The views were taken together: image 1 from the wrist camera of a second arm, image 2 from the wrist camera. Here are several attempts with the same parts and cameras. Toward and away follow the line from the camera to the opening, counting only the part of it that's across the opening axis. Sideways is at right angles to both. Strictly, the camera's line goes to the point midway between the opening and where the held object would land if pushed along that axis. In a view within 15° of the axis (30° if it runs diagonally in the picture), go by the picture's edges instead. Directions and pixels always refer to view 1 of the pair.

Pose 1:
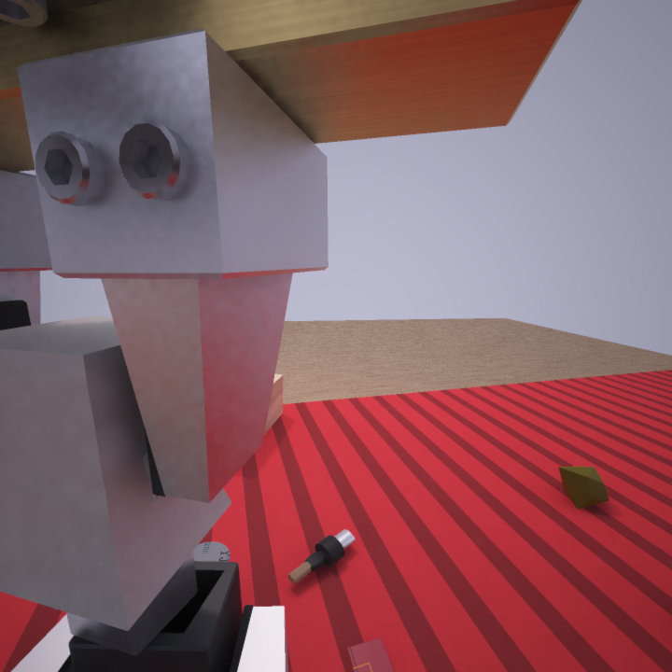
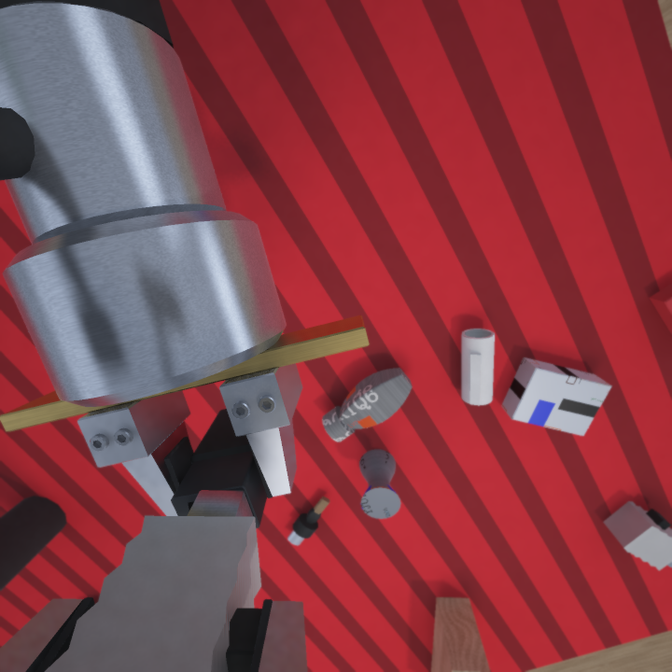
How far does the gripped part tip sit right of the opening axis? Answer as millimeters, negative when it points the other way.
-5

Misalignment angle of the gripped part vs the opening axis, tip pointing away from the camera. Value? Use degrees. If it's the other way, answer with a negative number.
0

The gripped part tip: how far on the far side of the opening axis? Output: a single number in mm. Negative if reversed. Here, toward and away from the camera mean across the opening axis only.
0
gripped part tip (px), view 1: (132, 612)
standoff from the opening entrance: 0 mm

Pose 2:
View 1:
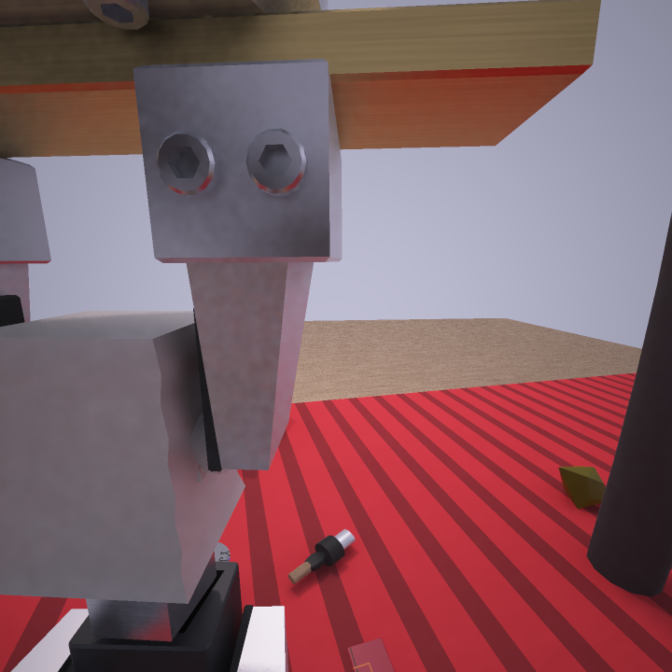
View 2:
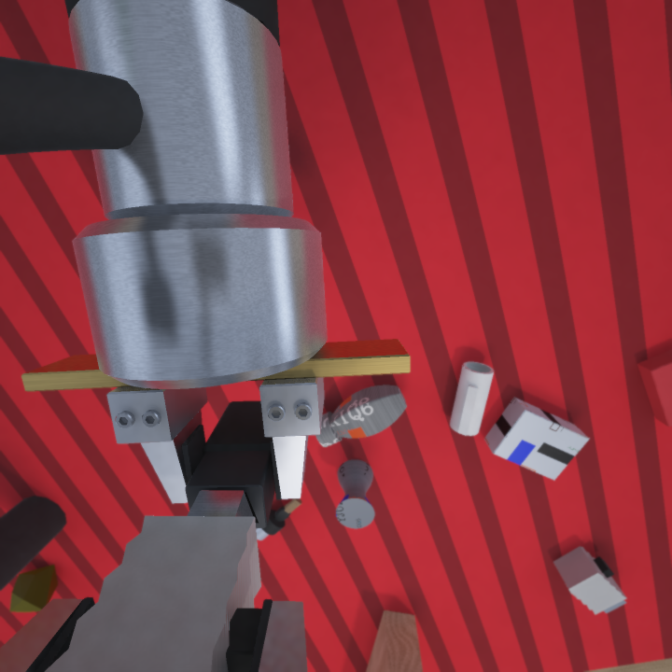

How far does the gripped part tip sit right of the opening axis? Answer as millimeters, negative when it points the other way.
-2

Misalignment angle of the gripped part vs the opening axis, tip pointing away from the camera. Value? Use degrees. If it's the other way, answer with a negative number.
0

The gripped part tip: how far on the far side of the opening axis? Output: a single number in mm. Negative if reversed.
-2
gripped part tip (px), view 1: (153, 606)
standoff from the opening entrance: 1 mm

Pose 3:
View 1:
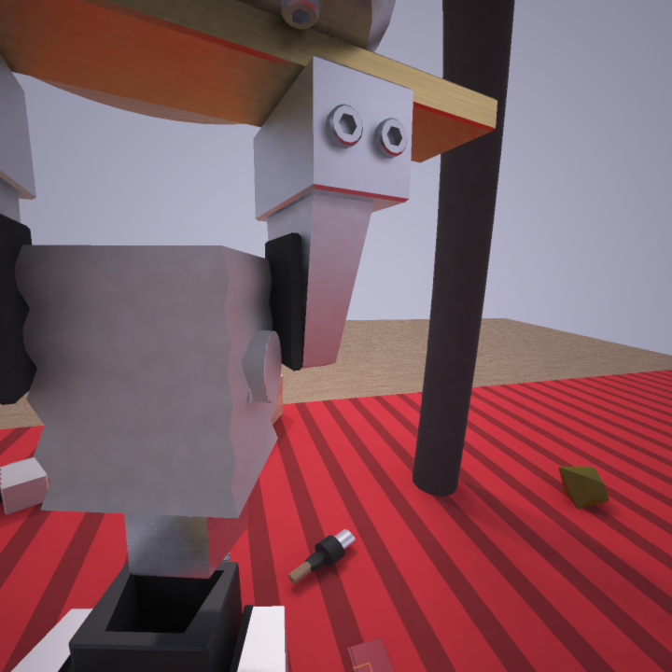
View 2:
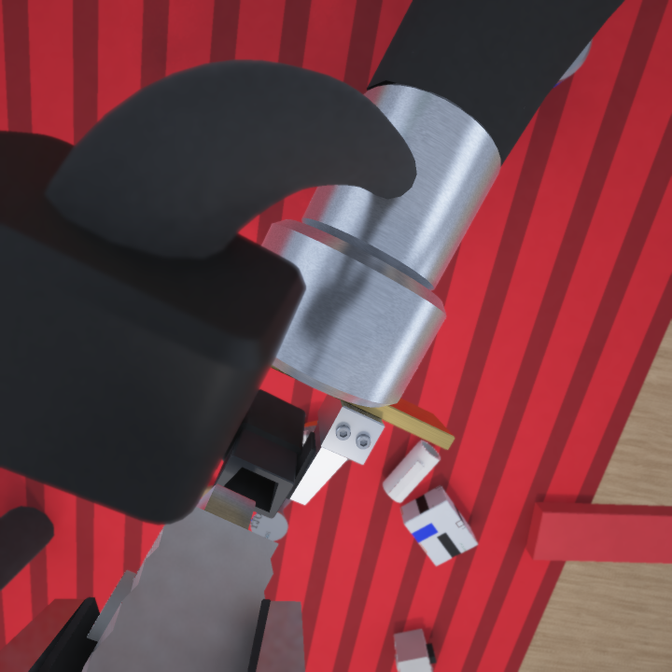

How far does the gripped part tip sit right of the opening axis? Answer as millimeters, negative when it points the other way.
+5

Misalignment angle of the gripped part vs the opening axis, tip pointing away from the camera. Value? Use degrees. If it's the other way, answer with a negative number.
-3

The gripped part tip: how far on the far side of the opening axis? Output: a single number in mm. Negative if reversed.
-4
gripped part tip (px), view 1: (187, 550)
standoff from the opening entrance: 12 mm
